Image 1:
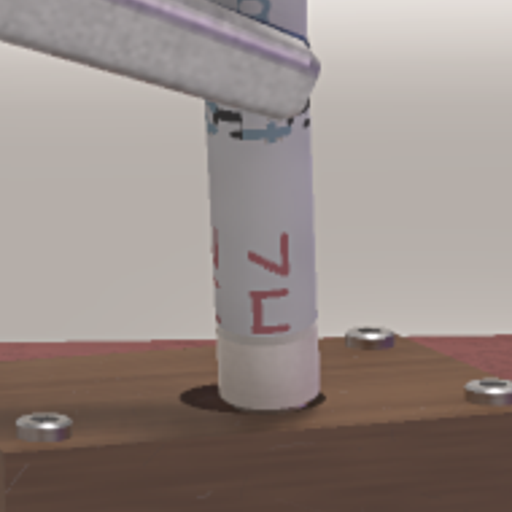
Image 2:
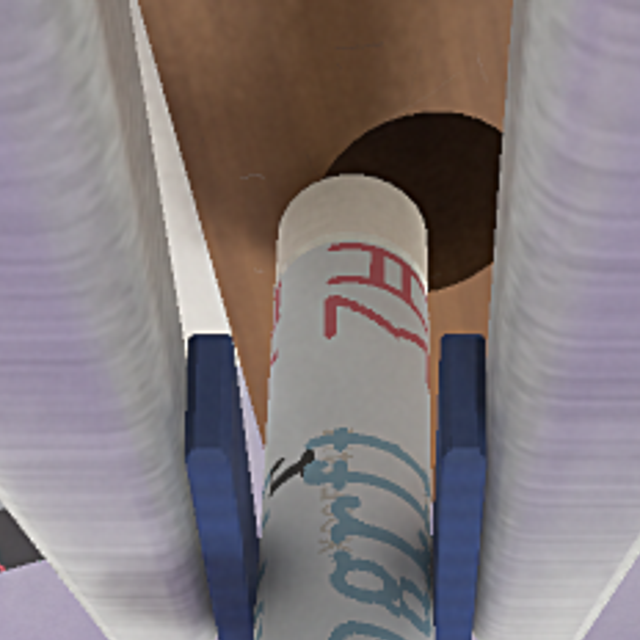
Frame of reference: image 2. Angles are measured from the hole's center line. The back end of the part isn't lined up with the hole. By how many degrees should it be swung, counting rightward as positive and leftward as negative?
+9.3°

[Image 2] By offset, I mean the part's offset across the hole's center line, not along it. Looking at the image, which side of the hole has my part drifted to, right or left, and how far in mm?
Left, 5.0 mm

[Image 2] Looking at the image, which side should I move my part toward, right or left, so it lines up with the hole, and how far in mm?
Right, 5.0 mm

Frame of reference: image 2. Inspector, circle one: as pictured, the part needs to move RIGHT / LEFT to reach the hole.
Right

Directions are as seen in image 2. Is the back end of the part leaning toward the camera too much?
Yes

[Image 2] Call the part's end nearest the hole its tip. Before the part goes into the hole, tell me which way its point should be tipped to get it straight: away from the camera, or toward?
Toward

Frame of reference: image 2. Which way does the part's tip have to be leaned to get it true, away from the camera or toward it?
Toward
